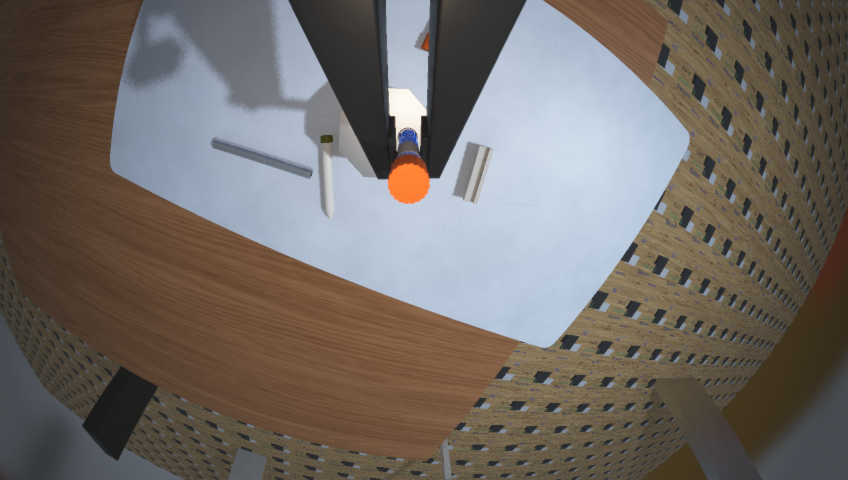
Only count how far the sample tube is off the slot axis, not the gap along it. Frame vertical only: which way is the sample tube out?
Toward the top
